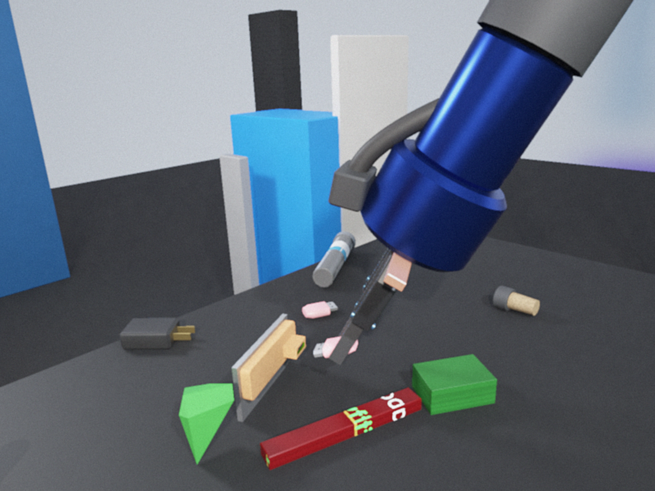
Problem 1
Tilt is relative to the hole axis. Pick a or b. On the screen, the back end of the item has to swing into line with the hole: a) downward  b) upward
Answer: a
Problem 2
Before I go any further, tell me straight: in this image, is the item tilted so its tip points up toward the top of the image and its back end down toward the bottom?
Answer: No
